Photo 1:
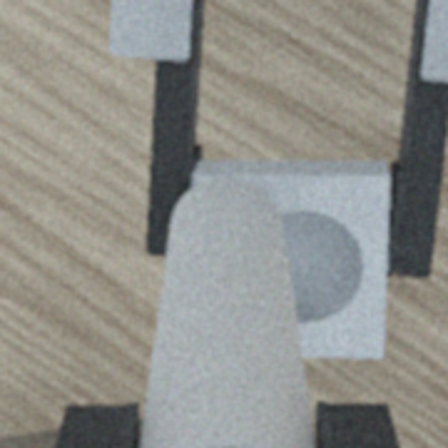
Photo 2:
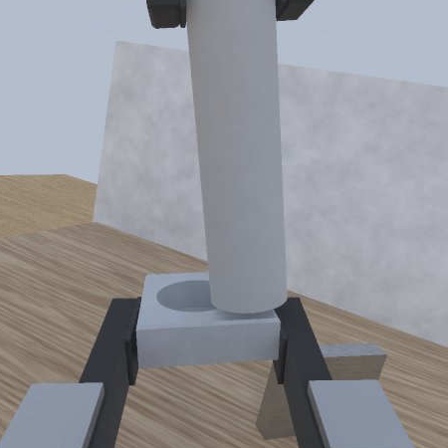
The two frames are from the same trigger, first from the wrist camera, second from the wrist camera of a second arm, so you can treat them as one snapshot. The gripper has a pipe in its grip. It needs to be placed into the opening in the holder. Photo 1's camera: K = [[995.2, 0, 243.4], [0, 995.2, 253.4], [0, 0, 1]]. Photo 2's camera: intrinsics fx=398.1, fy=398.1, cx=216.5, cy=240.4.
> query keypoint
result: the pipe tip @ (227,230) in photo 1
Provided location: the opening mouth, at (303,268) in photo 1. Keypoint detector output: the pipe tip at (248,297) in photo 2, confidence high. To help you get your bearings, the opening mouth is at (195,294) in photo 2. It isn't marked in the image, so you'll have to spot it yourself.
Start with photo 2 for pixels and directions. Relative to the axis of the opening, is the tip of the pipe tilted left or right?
Right

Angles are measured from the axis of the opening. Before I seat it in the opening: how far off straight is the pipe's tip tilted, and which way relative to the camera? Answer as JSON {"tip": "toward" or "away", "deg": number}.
{"tip": "toward", "deg": 2.3}

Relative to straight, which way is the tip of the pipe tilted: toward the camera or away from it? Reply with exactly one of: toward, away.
toward

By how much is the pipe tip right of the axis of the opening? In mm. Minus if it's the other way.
20.8

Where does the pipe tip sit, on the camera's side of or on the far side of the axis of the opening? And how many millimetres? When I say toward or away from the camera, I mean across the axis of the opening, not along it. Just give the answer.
Camera's side, 8.9 mm

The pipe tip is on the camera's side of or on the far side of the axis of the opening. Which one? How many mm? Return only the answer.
Camera's side, 8.9 mm

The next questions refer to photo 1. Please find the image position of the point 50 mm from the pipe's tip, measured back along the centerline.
(227,318)

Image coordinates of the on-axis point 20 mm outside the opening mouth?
(303,297)

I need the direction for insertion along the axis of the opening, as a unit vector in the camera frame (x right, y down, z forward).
[0.05, -0.35, 0.94]

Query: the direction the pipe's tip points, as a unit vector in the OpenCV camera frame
[-0.02, -0.39, 0.92]

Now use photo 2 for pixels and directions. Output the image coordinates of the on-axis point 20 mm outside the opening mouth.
(194,247)

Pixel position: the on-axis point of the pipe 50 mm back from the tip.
(240,163)

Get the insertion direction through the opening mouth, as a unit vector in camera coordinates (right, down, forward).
[0.00, 0.96, 0.28]

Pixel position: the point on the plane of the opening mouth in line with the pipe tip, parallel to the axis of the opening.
(248,304)

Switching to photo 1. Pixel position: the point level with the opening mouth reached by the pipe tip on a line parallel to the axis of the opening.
(227,227)

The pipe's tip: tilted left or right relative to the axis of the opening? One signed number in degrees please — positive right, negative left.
-4.3

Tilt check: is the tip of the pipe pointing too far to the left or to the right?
left
